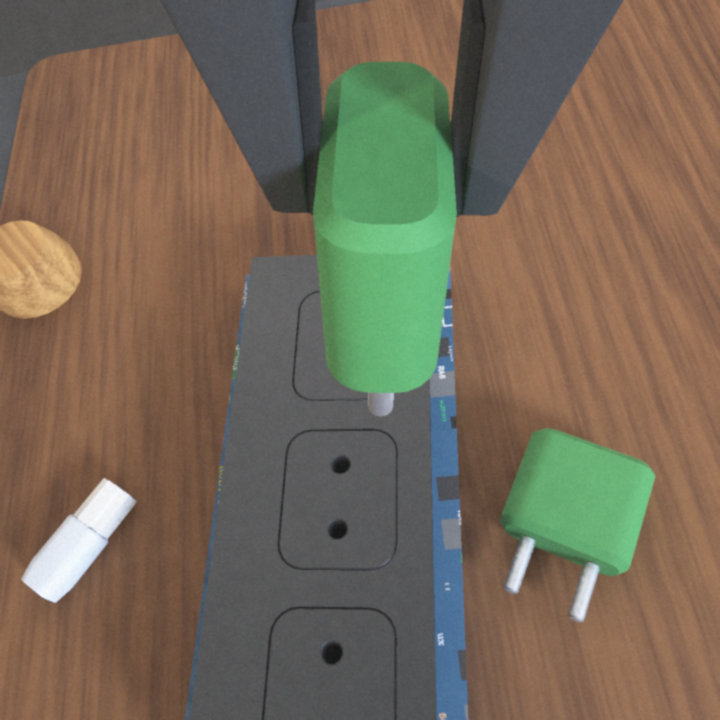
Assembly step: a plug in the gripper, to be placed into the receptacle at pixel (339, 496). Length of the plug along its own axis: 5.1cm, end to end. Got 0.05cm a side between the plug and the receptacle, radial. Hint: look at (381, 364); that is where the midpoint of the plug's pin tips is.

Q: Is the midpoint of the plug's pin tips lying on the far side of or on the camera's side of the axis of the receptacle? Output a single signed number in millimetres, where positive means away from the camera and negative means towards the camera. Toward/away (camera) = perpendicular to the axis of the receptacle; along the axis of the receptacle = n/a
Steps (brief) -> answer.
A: Lower end at (381, 364), receptacle at (339, 496)
Gap along the axis ≈ 76.1 mm
Pushed straight in, it lands at (403, 495)
Its miss has a component of 18.1 px towards the camera
Scale that way ≈ 3.4 px/mm
Offset = 18.1 / 3.4 = 5.3 mm
=> -5.3

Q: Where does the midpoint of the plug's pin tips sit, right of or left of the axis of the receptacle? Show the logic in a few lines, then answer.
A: Lower end at (381, 364), receptacle at (339, 496)
Gap along the axis ≈ 76.1 mm
Pushed straight in, it lands at (403, 495)
Its miss has a component of 61.5 px right
Scale that way ≈ 3.54 px/mm
Offset = 61.5 / 3.54 = 17.4 mm
=> right

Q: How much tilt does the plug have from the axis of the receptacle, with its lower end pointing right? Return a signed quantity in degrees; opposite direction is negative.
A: -7

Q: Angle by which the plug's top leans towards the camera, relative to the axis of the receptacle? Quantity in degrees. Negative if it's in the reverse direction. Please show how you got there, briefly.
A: Lower end at (381, 364)
50 mm back along its center line: (386, 137)
If it were straight, that would be at (349, 169)
The difference has a component of 24.5 px away from the camera
At about 5.73 px/mm, that's 24.5 / 5.73 = 4.3 mm
Its top leans asin(4.3 / 50) = 5° that way, so its lower end points towards the camera
=> -5

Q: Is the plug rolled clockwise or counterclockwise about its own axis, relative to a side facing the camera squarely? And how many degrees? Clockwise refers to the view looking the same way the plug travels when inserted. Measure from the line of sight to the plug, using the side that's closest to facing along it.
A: 0 degrees
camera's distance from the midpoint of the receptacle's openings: 20.2 cm
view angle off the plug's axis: 36 degrees
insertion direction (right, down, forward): [0.11, 0.49, 0.86]
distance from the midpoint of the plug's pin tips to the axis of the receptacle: 18.2 mm
